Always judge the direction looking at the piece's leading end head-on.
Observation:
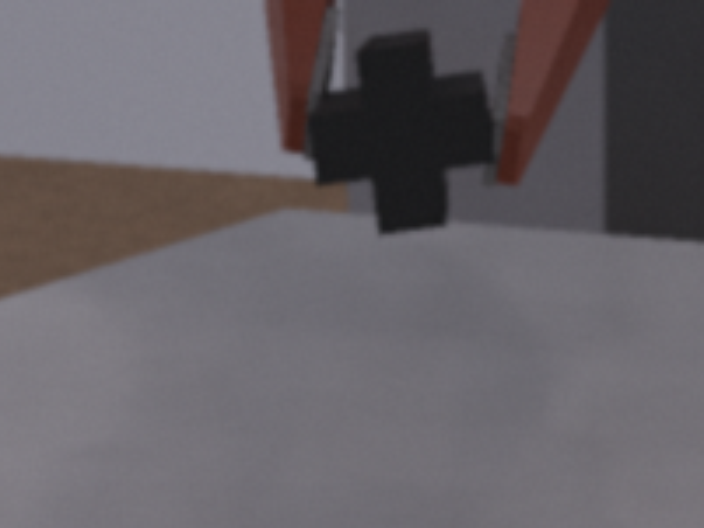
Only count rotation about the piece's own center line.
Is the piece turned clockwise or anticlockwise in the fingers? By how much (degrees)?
16° anticlockwise
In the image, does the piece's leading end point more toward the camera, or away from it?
Toward
